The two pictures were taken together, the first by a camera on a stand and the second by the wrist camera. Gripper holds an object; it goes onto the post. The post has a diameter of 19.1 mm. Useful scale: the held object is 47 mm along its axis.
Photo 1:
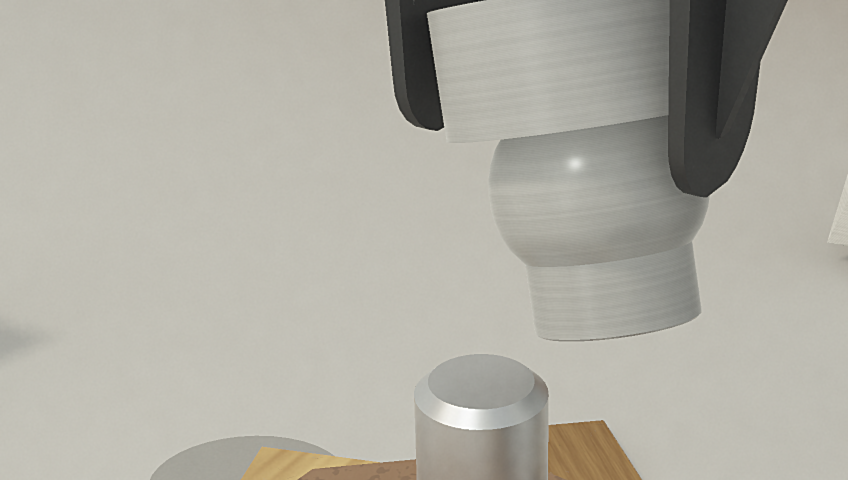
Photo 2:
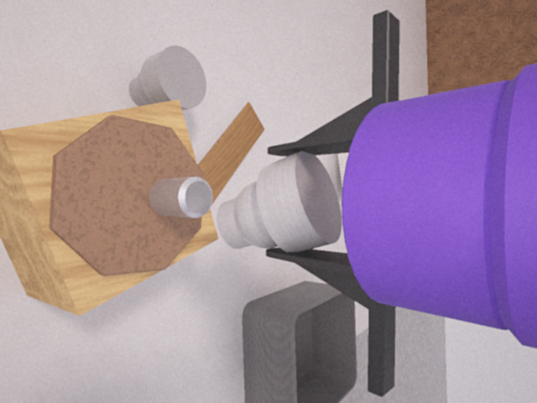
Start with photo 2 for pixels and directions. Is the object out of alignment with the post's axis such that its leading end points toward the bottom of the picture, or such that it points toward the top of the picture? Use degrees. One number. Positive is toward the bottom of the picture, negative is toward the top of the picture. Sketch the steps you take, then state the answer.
Leading end at (232, 225)
30 mm back along its center line: (285, 207)
If it were straight, that would be at (279, 229)
The difference has a component of 21.6 px toward the top of the picture
At about 2.32 px/mm, that's 21.6 / 2.32 = 9.3 mm
Its rear end leans asin(9.3 / 30) = 18° that way, so its leading end points toward the bottom of the picture
Answer: 18
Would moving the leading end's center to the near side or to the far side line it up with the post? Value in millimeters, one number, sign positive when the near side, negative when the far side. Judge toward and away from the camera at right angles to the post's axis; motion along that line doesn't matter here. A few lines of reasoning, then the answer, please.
Photo 2: leading end at (232, 225), post at (198, 197)
Photo 1: leading end at (618, 323), post at (481, 380)
Let g be the gap along the axis, d the offset away from photo 2's camera, and s the offset downward in photo 2
s ≈ 12.2 mm
In photo 2 it looks 16.1 mm out along the axis: 0.58 g + 0.81 d - 0.05 s = 16.1
In photo 1 it looks 8.1 mm out along the axis: 0.86 g + 0.42 d - 0.31 s = 8.1
Solving: g = 5.8 mm, d = 16.5 mm
Answer: 16.5
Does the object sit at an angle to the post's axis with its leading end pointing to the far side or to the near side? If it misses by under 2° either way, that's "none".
near side
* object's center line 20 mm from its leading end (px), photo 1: (598, 184)
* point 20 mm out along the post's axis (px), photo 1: (479, 254)
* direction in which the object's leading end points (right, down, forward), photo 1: [0.15, 0.98, 0.11]
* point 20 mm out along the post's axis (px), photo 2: (226, 197)
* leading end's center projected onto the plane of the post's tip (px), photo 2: (224, 224)
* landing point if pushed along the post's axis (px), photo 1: (616, 359)
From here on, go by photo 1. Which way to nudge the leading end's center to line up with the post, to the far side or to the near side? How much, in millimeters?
near side, 6.7 mm
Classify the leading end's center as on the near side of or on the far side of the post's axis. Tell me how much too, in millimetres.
far side, 6.7 mm
